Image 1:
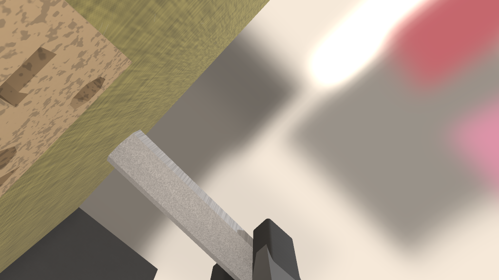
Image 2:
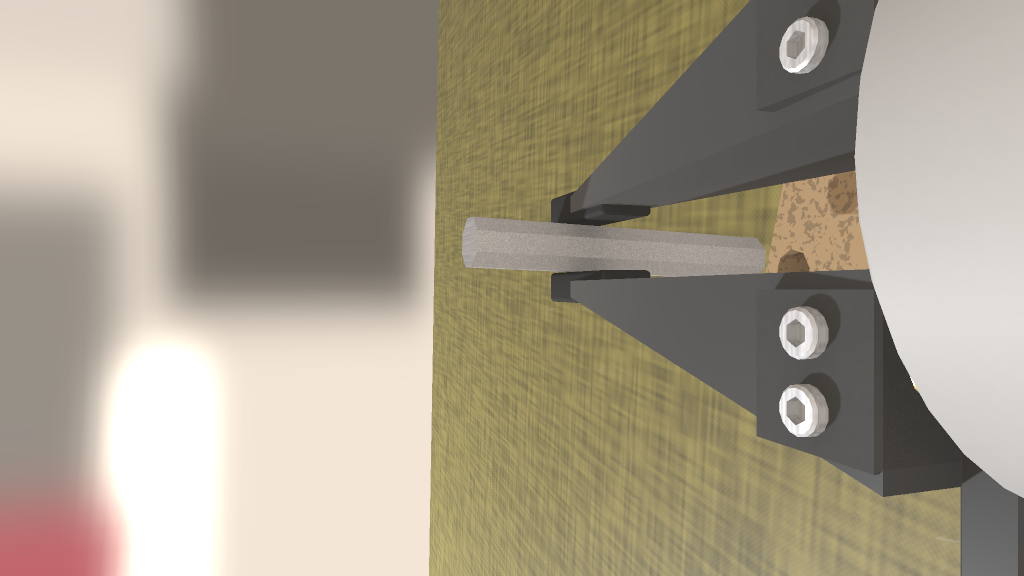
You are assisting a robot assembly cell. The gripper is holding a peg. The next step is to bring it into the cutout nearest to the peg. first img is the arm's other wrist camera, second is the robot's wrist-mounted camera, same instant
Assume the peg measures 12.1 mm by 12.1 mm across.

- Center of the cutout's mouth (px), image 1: [87, 93]
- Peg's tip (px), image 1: [123, 144]
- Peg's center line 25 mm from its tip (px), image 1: [183, 201]
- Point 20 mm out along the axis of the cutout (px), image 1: [139, 139]
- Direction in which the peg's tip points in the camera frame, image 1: [-0.69, -0.71, -0.12]
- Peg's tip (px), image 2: [750, 259]
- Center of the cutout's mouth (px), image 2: [792, 271]
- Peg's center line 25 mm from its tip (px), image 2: [678, 254]
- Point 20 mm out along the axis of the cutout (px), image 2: [737, 271]
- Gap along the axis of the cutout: 17.9 mm
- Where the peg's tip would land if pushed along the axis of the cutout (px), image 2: [799, 260]
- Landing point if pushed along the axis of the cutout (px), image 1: [75, 103]
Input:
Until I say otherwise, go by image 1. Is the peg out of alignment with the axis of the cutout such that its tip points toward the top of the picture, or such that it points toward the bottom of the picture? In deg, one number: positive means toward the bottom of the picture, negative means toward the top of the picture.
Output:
-3
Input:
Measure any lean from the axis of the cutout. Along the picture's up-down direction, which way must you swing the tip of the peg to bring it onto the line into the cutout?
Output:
Downward
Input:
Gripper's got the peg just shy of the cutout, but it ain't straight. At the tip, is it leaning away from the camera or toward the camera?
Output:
Away
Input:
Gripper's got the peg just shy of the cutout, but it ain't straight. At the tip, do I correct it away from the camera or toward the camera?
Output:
Toward
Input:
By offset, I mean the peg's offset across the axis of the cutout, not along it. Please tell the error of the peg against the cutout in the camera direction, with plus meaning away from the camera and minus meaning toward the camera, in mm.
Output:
-1.0 mm
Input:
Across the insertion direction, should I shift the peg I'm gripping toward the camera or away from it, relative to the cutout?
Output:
I should shift it away from the camera.
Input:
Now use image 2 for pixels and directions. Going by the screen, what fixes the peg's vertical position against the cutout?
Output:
Bring it lower
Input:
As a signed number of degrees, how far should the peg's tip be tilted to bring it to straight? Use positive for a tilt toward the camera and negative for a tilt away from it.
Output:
+3°
